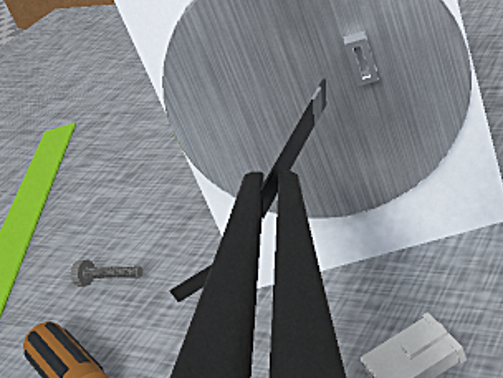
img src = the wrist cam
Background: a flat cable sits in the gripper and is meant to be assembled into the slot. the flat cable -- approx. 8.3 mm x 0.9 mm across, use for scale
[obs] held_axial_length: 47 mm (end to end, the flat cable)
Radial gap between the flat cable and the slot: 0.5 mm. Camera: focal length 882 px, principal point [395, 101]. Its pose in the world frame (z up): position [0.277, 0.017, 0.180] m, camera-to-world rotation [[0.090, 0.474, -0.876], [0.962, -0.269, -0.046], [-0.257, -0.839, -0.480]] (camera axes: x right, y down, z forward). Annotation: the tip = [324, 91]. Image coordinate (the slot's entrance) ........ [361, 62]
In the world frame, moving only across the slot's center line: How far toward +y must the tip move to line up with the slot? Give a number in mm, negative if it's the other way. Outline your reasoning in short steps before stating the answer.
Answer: Move to the right ≈ 10.7 mm, along [0.00, 0.98, -0.21]
Move further from the camera ≈ -1.6 mm, along [0.00, -0.21, -0.98]
y: 10.7 × 0.98 + -1.6 × -0.21 = 10.8 mm
Answer: 10.8
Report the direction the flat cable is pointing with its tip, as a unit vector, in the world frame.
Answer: [-0.94, 0.34, 0.01]
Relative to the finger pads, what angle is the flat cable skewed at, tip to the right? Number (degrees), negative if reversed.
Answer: 19
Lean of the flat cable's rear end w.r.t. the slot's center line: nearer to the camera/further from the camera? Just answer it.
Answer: further
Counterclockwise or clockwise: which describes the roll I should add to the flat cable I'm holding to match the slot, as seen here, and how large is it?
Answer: Counterclockwise, 17°.
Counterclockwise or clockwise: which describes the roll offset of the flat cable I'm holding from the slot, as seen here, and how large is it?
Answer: Clockwise, 17°.
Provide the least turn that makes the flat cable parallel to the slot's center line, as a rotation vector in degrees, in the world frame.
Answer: [0, -1, 20]
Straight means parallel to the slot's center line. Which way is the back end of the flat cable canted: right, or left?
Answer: It's canted left.
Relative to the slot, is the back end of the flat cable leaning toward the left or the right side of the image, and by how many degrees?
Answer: Toward the left side, 19 degrees
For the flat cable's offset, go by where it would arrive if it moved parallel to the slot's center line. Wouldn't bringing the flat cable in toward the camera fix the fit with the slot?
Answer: Yes
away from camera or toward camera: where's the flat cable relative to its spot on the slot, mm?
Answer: away from camera, 1.6 mm
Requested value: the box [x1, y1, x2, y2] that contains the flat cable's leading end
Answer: [322, 78, 326, 105]
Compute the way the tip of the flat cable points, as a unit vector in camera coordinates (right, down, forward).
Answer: [0.24, -0.54, 0.81]
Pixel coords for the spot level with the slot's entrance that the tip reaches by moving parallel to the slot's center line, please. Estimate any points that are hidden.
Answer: [323, 71]
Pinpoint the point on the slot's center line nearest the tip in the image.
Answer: [364, 83]
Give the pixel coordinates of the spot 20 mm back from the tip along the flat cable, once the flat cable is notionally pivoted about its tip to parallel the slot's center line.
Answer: [326, 129]
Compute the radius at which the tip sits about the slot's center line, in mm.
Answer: 10.8
